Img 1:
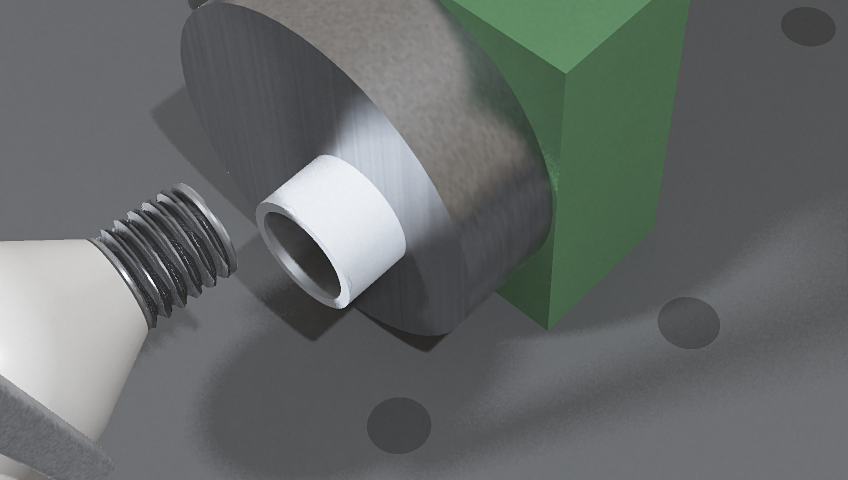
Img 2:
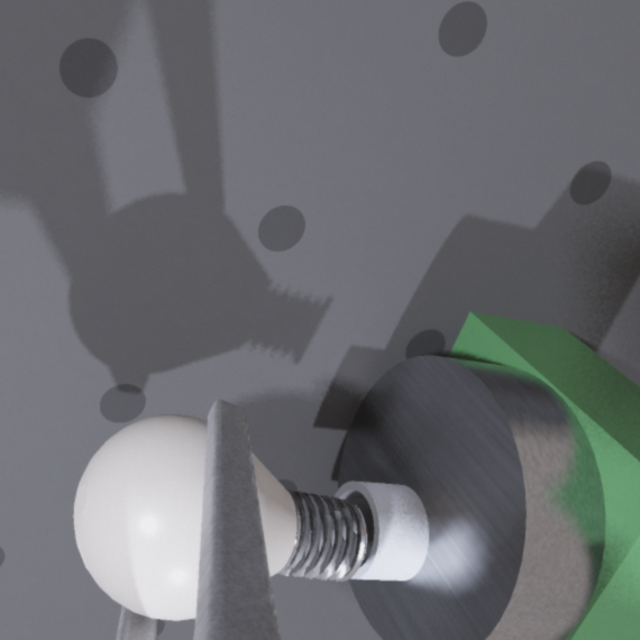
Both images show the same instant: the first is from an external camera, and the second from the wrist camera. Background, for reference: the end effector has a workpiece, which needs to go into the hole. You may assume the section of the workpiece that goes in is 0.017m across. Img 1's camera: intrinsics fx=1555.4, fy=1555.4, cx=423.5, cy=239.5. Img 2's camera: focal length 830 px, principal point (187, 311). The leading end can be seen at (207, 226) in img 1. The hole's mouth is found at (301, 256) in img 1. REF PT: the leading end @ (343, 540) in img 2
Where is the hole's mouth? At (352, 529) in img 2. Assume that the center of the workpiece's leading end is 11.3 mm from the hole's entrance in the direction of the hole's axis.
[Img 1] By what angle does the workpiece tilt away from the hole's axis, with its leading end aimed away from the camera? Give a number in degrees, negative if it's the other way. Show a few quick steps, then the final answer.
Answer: If it were straight, the workpiece would be seen about 71° from end-on
It's seen about 75° from end-on
Its rear end leans 75 - 71 = 4° away from the camera, so its leading end points towards the camera
Answer: -4
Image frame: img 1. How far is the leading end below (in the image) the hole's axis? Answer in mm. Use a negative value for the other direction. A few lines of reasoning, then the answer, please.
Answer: Leading end at (207, 226), hole at (301, 256)
Gap along the axis ≈ 11.3 mm
Pushed straight in, it lands at (260, 182)
Its miss has a component of 82.6 px up in the image
Scale that way ≈ 6.35 px/mm
Offset = 82.6 / 6.35 = 13.0 mm
Answer: -13.0
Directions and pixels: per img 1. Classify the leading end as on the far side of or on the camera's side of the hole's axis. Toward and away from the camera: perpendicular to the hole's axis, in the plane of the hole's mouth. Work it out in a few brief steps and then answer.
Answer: Img 1: leading end at (207, 226), hole at (301, 256)
Img 2: leading end at (343, 540), hole at (352, 529)
Let g be the gap along the axis, d the offset away from img 1's camera, and s the offset downward in img 1
s ≈ -13.0 mm
In img 1 it looks 8.1 mm out along the axis: 0.94 g + 0.35 d + 0.01 s = 8.1
In img 2 it looks 2.4 mm across the axis (down is positive): -0.95 d + 0.31 s = 2.4
Solving: g = 11.3 mm, d = -6.8 mm
Answer: Camera's side
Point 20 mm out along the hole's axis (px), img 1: (209, 334)
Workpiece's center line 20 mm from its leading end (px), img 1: (97, 298)
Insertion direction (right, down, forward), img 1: [0.68, -0.60, 0.41]
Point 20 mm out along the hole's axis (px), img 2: (273, 524)
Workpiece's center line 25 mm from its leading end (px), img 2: (237, 524)
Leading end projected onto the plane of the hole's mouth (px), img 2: (389, 543)
